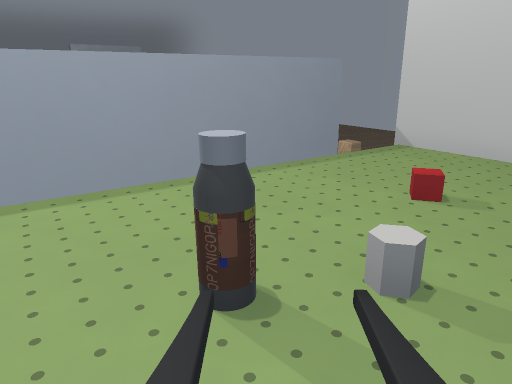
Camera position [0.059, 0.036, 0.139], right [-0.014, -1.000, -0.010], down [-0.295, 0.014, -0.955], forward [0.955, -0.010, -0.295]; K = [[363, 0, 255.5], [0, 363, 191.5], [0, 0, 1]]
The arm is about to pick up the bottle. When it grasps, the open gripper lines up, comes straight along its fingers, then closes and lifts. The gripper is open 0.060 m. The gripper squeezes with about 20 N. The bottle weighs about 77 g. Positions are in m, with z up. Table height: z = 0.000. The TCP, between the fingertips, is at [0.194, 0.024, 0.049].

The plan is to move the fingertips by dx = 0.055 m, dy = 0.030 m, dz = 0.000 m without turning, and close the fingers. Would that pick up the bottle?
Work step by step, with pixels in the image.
Open fingertips: [170, 243] and [274, 242]
Their height above the table: 0.050 m
Way in: clear.
Between the pads: nothing. They close 0.005 m short of it.
Answer: No.

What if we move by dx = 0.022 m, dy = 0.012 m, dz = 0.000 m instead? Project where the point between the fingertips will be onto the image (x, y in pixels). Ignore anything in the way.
[255, 272]

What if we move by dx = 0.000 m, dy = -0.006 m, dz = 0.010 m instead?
[298, 276]
